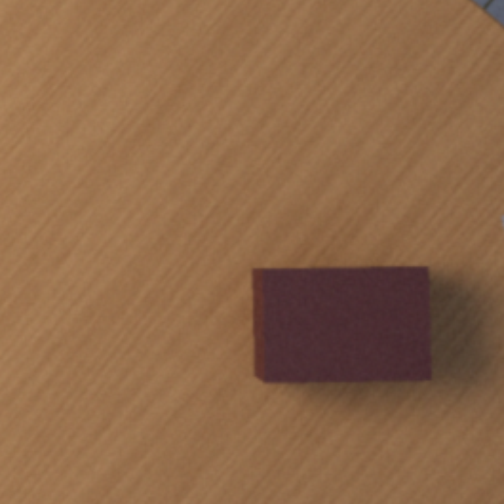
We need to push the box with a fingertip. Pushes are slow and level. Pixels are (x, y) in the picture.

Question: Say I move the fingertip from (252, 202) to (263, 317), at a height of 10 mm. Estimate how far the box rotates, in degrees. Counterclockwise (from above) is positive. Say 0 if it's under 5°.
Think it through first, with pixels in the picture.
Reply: In the picture, it goes mostly down.
The center of mass is at (338, 322). Projected to the push's height, it's at (334, 321).
The push's line passes left of the center of mass.
Pushing down, left of the center of mass, turns it counterclockwise.
Answer: 24
